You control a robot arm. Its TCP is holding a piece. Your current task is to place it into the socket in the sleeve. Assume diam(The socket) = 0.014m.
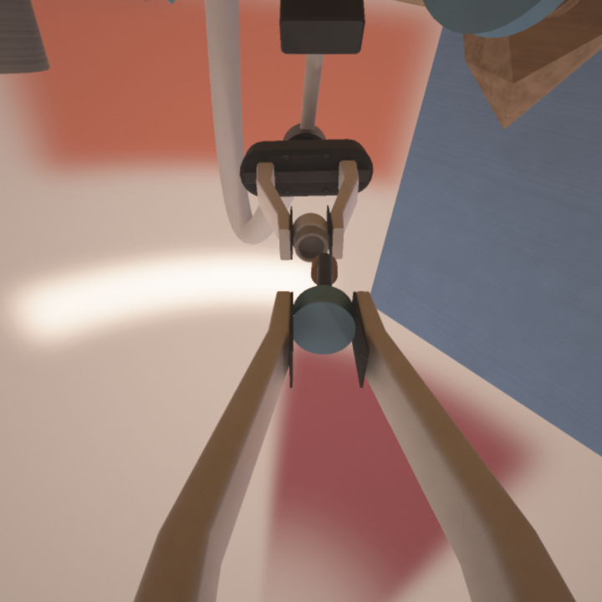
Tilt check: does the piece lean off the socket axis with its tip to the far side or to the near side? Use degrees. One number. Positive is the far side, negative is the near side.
4
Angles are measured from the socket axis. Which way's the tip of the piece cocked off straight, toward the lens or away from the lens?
Away
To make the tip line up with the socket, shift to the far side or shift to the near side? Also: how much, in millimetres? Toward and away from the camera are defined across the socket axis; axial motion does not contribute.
near side, 6 mm
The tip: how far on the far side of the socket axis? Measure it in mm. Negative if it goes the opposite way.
6
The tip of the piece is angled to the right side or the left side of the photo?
It is angled to the right side.
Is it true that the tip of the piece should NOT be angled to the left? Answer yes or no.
no
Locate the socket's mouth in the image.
(311, 248)
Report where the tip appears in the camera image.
(324, 265)
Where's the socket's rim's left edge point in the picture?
(298, 249)
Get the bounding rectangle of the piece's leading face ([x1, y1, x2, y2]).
[312, 253, 336, 275]
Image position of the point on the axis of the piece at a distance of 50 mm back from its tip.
(322, 320)
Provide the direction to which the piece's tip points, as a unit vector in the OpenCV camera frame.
[0.07, -0.54, 0.84]
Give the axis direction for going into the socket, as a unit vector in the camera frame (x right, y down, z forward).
[-0.01, -0.58, 0.81]
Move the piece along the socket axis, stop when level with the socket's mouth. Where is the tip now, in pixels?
(323, 256)
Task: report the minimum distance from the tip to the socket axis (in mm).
8 mm
